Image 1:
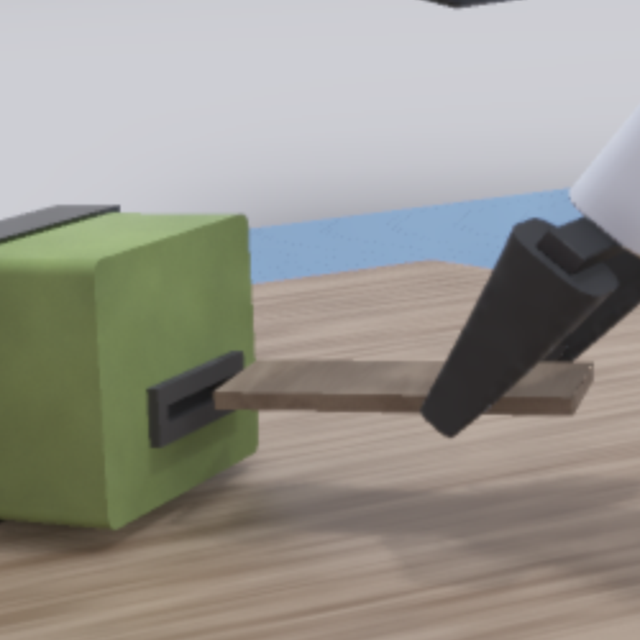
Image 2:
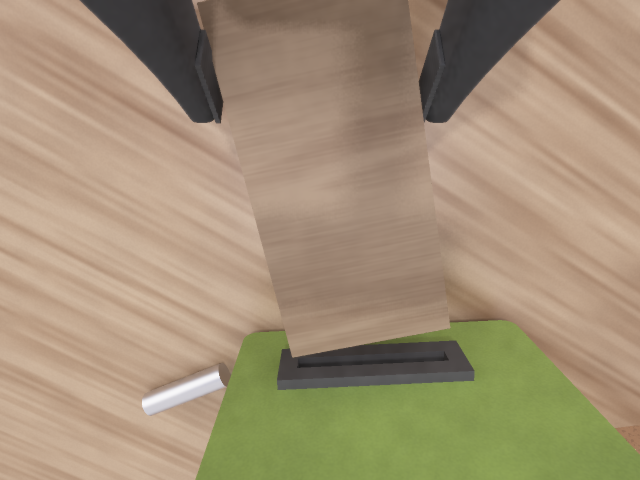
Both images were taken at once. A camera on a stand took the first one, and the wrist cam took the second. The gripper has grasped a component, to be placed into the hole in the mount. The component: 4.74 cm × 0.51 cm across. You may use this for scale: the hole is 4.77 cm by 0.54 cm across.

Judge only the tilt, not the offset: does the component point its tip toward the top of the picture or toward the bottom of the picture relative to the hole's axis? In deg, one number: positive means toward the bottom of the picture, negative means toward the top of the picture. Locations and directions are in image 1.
2
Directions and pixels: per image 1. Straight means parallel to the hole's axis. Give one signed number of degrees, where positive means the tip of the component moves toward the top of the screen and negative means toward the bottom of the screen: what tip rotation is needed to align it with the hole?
2
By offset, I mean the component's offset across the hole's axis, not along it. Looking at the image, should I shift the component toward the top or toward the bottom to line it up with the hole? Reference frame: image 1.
Shift it toward the bottom of the image.
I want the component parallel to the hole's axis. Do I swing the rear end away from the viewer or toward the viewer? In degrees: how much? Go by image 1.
9 degrees toward
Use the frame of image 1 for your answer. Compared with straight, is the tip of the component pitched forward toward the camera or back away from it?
The tip is pitched forward toward the camera.
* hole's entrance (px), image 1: (203, 397)
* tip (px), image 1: (236, 383)
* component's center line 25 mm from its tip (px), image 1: (322, 384)
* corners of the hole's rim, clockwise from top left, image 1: (167, 405), (236, 373), (237, 390), (168, 423)
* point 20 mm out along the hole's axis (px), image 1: (267, 401)
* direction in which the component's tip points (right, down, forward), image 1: [-0.90, 0.01, 0.43]
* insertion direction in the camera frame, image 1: [-0.83, -0.01, 0.56]
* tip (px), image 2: (369, 339)
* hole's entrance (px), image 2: (371, 359)
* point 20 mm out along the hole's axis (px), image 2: (370, 302)
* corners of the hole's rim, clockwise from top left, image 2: (297, 358), (444, 350), (449, 360), (297, 367)
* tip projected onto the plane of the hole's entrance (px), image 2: (370, 367)
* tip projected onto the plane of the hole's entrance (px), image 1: (204, 382)
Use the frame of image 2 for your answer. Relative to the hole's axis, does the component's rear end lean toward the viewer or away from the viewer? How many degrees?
1 degree toward
